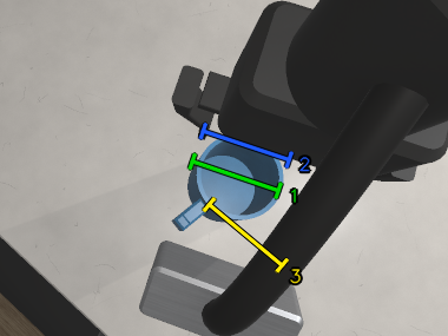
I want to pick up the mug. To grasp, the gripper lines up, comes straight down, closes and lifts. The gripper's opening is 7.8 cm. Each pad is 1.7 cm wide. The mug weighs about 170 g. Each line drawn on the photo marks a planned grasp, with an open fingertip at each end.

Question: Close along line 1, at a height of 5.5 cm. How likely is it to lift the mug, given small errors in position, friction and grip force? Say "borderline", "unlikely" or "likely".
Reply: likely
